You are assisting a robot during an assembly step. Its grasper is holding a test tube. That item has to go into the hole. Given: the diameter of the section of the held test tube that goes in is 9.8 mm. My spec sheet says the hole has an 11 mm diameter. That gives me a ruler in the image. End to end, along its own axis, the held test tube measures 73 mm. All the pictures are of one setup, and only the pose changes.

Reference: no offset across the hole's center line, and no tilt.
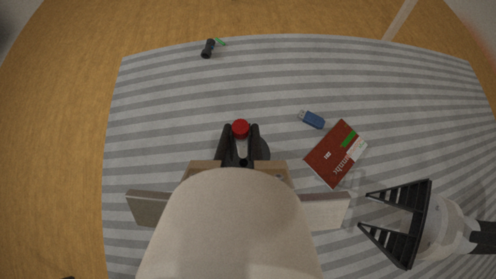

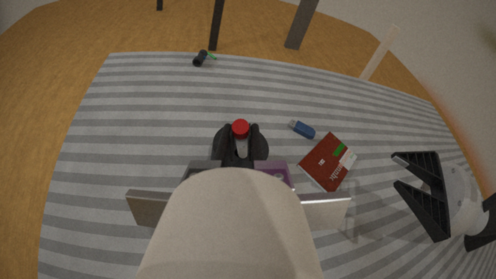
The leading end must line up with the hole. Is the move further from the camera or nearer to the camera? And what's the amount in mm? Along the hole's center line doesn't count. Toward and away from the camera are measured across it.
Further, 1 mm
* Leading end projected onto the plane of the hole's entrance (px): (242, 154)

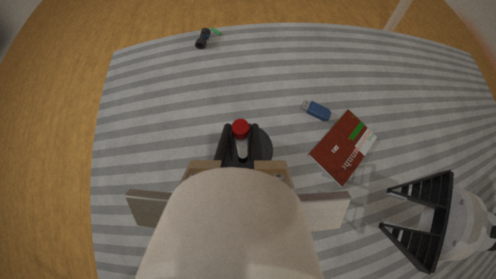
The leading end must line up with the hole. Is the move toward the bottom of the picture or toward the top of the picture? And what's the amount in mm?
Down, 2 mm
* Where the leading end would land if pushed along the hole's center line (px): (243, 156)

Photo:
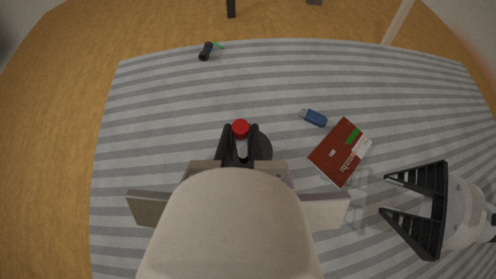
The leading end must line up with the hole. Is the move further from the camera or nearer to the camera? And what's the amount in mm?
Further, 1 mm
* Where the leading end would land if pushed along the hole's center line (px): (243, 160)

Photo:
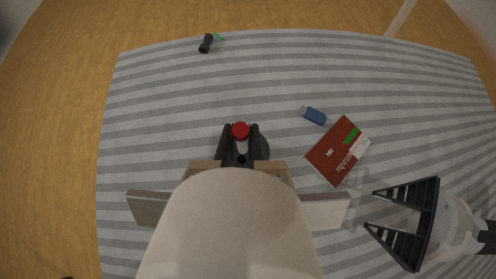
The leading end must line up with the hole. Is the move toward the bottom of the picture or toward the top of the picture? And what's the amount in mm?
Down, 4 mm
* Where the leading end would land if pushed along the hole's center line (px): (243, 156)

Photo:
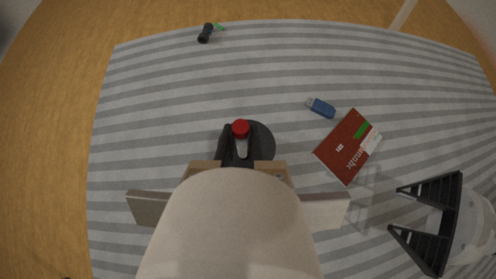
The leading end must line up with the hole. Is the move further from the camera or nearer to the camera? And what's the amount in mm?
Nearer, 1 mm
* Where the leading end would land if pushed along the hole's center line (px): (242, 154)
